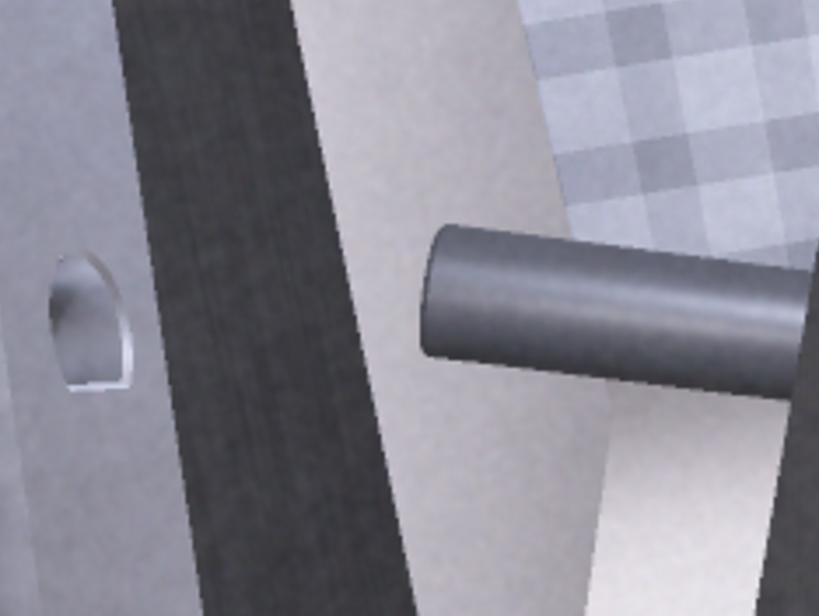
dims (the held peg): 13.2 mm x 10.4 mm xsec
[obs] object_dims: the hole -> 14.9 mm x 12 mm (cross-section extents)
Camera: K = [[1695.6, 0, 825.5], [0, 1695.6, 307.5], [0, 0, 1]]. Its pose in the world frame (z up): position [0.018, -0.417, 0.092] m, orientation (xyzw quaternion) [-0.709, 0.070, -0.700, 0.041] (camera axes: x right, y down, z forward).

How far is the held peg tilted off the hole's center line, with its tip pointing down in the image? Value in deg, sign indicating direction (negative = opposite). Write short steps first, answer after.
Tip at (432, 291)
30 mm back along its center line: (746, 331)
If it were straight, that would be at (744, 242)
The difference has a component of 89.3 px down in the image
At about 10.49 px/mm, that's 89.3 / 10.49 = 8.5 mm
Its back end leans asin(8.5 / 30) = 16° that way, so its tip points up in the image
Final answer: -16
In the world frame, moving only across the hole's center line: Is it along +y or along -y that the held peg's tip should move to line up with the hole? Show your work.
Move down in the image ≈ -1.1 mm, along [0.01, -1.00, 0.00]
Move farther from the camera ≈ -4.8 mm, along [1.00, 0.01, 0.00]
y: -1.1 × -1.0 + -4.8 × 0.01 = 1.1 mm
Final answer: +y
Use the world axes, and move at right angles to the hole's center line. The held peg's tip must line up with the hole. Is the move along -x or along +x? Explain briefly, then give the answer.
Move down in the image ≈ -1.1 mm, along [0.01, -1.00, 0.00]
Move farther from the camera ≈ -4.8 mm, along [1.00, 0.01, 0.00]
x: -1.1 × 0.01 + -4.8 × 1.0 = -4.8 mm
Final answer: -x
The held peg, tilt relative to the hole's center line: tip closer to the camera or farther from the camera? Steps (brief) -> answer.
If it were straight, the held peg would be seen about 76° from end-on
It's seen about 82° from end-on
Its back end leans 82 - 76 = 6° farther from the camera, so its tip points closer to the camera
Final answer: Closer
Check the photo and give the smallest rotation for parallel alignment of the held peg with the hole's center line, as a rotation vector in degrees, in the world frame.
[-16, -5, 0]
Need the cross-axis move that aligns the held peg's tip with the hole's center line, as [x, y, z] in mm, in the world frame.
[-4.8, 1.1, 0.0]
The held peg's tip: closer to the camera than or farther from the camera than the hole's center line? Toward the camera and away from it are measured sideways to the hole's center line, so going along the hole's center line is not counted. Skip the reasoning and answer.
Farther
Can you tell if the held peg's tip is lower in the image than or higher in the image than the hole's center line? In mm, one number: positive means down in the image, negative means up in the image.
1.1
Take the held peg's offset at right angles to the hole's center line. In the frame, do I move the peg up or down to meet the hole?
up
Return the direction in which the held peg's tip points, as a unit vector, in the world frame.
[-0.08, 0.28, -0.96]
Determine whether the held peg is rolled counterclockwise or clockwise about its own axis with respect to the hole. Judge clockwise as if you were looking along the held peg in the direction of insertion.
Counterclockwise
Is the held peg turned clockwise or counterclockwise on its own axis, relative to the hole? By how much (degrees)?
34° counterclockwise
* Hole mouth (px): (93, 333)
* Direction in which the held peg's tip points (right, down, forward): [-0.99, -0.13, -0.08]
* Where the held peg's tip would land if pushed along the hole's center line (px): (117, 341)
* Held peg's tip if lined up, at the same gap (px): (417, 282)
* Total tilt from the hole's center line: 17°
